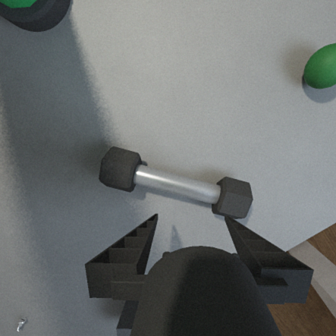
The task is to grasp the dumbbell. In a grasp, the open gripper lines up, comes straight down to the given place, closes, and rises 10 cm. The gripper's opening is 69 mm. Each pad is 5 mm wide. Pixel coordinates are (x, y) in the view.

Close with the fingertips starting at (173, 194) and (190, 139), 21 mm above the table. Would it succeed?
Yes.
